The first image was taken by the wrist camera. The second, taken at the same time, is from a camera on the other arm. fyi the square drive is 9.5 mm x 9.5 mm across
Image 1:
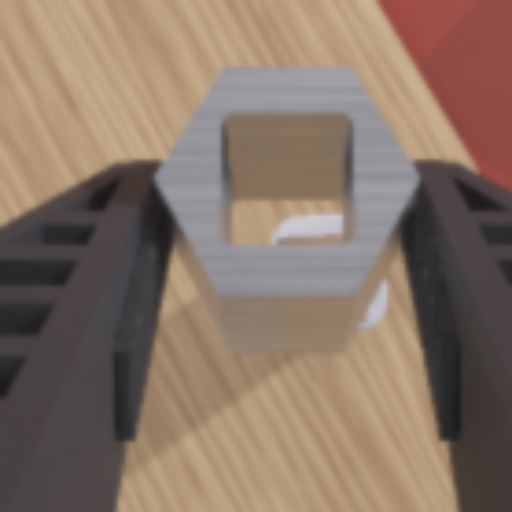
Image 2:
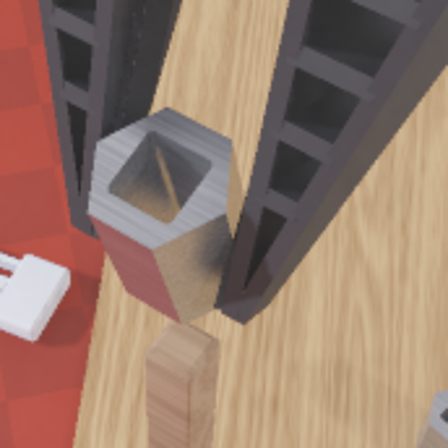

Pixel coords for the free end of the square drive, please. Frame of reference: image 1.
(321, 280)
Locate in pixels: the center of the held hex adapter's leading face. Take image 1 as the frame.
(287, 254)
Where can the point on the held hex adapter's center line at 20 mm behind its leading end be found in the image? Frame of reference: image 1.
(287, 191)
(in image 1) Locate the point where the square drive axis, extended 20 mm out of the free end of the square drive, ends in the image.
(318, 283)
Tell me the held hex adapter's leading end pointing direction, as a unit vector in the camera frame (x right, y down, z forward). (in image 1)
[0.00, 0.45, 0.89]
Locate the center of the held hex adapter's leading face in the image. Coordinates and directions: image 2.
(189, 261)
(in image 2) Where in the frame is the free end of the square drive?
(182, 344)
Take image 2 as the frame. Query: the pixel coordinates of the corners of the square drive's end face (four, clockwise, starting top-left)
(176, 316), (215, 338), (189, 373), (149, 349)
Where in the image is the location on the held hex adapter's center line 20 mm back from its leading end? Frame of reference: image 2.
(165, 192)
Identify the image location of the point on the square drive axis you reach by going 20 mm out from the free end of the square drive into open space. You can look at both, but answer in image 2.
(184, 273)
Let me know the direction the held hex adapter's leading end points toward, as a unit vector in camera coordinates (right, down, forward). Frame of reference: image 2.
[0.21, 0.32, 0.92]
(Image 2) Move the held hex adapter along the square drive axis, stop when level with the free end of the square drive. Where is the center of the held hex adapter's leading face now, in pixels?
(186, 363)
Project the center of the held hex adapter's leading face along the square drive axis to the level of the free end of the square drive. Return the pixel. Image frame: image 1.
(297, 254)
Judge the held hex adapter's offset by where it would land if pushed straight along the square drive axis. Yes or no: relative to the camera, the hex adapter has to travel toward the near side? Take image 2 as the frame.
No
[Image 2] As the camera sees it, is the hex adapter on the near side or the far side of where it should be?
the near side
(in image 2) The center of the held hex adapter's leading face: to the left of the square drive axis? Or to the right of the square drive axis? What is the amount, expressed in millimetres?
Right, 0.6 mm
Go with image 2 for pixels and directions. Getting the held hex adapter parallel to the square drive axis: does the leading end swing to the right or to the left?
Left
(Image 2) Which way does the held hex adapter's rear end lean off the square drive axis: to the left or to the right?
Left
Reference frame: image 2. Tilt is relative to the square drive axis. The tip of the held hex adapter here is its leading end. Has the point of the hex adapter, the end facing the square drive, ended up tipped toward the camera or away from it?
Away from it
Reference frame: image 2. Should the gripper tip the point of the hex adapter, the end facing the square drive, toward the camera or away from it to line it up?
Toward the camera
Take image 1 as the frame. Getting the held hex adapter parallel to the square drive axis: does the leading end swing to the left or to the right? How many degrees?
Right, 2 degrees
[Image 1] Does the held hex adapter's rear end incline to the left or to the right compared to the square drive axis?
Right
